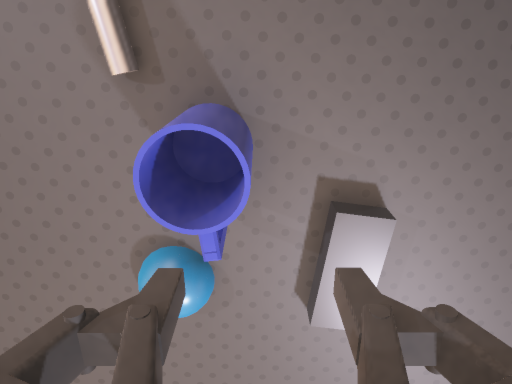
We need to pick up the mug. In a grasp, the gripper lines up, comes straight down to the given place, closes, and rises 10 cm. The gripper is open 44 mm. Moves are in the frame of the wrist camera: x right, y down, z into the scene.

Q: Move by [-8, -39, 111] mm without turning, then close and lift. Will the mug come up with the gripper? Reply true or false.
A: true

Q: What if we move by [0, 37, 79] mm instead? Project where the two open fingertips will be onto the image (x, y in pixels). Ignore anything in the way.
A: [215, 315] and [300, 315]

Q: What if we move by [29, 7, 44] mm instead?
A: [274, 271] and [379, 270]

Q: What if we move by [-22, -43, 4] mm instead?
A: [115, 139] and [259, 138]
